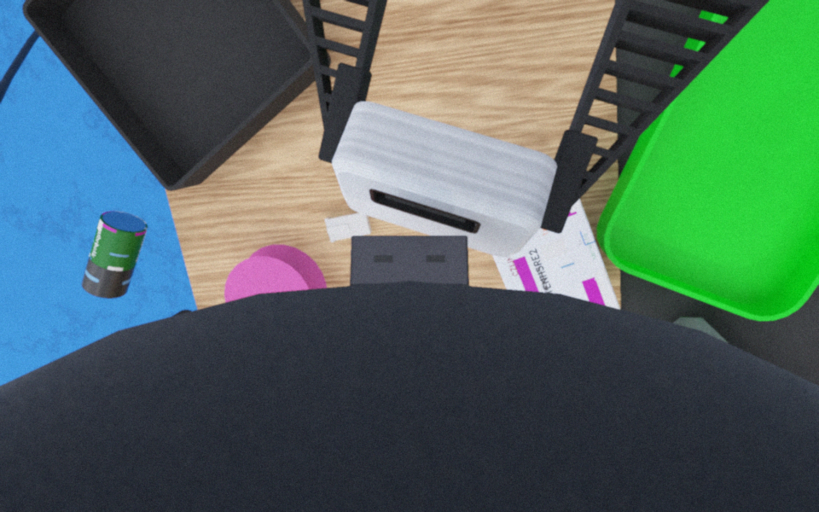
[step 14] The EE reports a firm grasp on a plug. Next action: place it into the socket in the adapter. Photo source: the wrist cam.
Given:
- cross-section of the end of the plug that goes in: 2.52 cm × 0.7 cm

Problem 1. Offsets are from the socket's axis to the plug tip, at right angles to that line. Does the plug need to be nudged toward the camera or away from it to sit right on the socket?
Away from it
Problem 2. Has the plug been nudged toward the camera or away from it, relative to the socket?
Toward it
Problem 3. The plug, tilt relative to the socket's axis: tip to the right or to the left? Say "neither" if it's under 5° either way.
Left
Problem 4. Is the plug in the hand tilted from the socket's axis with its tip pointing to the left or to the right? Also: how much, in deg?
Left, 18°
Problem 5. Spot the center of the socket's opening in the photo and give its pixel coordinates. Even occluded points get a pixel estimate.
[424, 211]
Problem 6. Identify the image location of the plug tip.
[409, 239]
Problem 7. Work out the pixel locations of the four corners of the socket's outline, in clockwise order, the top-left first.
[372, 190], [477, 222], [473, 232], [374, 201]
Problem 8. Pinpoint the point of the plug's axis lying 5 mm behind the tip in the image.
[409, 261]
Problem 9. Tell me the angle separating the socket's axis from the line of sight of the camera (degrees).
71°
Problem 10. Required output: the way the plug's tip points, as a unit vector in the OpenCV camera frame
[0.00, -0.97, 0.23]
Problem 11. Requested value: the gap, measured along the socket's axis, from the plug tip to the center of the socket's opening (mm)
9.6 mm
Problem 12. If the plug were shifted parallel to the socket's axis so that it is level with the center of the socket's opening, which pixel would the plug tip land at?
[422, 201]
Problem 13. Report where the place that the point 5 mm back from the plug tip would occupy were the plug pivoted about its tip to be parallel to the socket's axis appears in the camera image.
[402, 260]
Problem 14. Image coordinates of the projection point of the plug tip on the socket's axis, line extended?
[411, 248]
